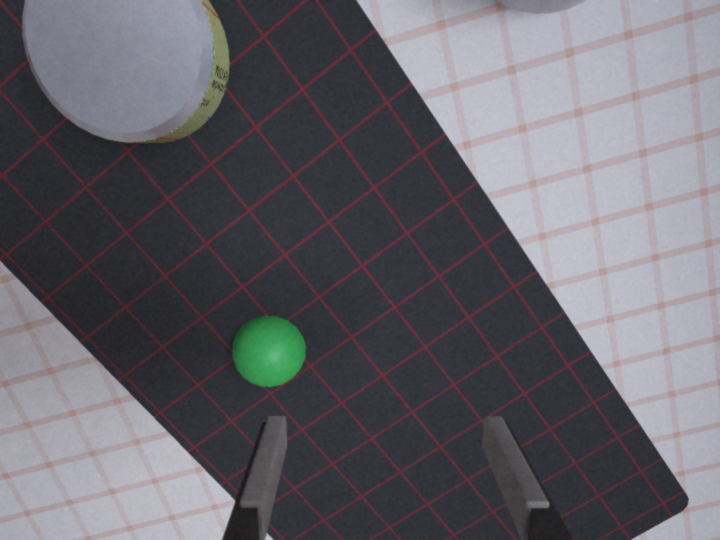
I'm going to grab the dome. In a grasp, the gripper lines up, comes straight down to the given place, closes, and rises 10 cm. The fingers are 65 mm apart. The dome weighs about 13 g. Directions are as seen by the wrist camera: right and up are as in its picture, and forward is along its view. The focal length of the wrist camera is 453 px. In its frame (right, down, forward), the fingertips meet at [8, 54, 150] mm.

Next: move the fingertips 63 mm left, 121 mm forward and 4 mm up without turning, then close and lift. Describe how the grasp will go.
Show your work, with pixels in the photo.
Open fingertips: [214, 352] and [323, 353]
Their height above the table: 5 mm
Way in: clear.
The fingers overlap it by 17 mm from their tips.
Width at the pads: 42 mm
Once gripped, the pads press on it about 15° from head-on.
Weight: about 13 g
Center of mass: [267, 355], 0 mm horizontally from the middle of where it's gripped
The pads can hold that.
Answer: It's held firmly, and lifts cleanly.

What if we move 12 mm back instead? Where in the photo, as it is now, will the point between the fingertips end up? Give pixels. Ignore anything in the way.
[387, 446]

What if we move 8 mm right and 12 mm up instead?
[409, 395]

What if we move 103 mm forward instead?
[374, 365]

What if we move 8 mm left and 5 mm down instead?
[360, 446]

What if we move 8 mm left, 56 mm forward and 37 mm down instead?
[361, 469]

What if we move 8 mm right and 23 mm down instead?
[409, 502]

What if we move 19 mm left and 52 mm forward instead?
[335, 390]

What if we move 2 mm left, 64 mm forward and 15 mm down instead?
[372, 415]
